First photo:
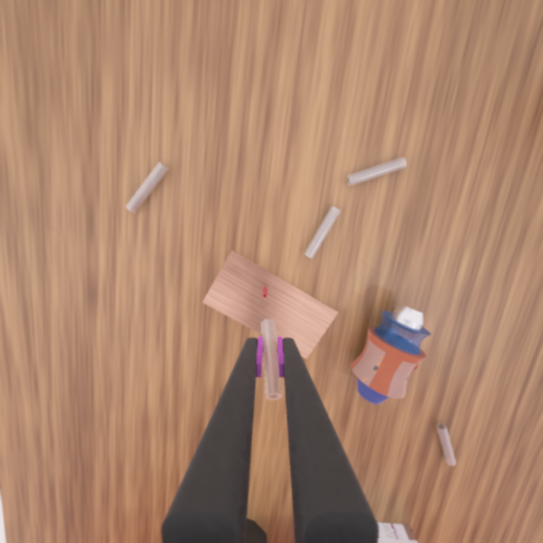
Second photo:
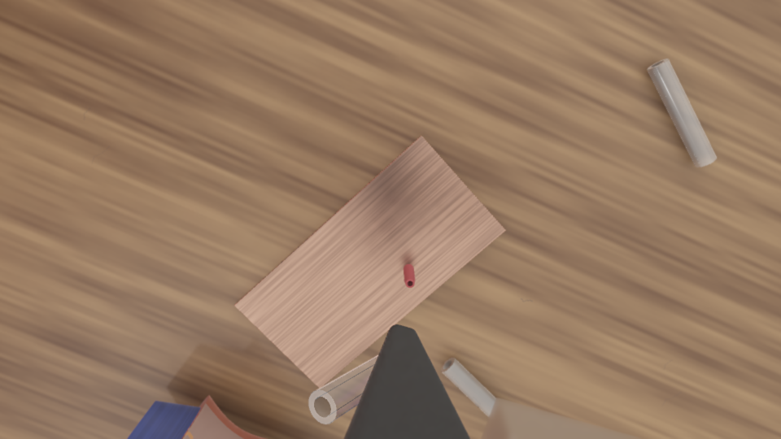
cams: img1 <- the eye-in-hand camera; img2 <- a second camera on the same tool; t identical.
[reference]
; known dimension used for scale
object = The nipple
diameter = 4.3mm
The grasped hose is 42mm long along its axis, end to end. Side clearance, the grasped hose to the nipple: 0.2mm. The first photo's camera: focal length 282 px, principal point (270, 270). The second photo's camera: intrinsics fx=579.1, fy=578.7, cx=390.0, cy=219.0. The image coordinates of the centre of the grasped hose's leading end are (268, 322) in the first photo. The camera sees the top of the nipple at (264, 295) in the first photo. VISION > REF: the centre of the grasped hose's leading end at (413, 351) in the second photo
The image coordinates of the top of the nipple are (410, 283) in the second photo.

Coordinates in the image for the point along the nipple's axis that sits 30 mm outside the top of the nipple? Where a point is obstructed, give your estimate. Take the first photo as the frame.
(264, 310)
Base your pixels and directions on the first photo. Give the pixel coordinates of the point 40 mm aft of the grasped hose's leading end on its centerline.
(273, 392)
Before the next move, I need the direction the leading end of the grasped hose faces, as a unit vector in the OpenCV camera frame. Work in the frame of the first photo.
[-0.07, -0.69, 0.72]
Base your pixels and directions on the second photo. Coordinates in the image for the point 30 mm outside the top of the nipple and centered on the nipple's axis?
(413, 314)
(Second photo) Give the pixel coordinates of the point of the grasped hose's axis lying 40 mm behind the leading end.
(327, 403)
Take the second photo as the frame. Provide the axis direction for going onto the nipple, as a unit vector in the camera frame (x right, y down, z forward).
[0.00, -0.22, 0.98]
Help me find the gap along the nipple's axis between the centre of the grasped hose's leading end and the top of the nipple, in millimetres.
50.5 mm
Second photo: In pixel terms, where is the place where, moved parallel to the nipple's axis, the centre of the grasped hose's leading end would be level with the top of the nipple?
(408, 290)
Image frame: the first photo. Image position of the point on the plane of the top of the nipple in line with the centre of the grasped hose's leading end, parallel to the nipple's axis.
(268, 295)
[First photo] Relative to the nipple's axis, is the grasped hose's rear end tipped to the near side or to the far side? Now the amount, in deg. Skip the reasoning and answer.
Far side, 31 degrees
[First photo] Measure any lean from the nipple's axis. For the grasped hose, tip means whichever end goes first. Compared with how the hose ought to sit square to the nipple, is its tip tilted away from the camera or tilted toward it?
Toward it
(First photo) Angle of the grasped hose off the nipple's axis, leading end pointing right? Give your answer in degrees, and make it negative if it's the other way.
-5
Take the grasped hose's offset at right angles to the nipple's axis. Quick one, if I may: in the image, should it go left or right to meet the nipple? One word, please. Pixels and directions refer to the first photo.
left
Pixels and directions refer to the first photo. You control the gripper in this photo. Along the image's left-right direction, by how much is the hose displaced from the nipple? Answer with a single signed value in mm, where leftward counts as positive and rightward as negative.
-2.8 mm
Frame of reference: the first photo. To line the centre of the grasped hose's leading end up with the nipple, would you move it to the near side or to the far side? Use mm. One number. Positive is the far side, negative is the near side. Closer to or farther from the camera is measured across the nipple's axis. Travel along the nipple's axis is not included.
0.2
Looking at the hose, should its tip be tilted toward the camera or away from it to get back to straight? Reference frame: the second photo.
toward
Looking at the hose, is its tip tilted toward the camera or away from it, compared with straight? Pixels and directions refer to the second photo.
away
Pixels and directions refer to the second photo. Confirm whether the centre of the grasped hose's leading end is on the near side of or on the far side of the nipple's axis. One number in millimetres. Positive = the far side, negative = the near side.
2.6
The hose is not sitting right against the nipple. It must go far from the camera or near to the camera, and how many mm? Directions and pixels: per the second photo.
Near to the camera, by 2.6 mm.
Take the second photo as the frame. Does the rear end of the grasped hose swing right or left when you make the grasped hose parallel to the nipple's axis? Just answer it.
Right
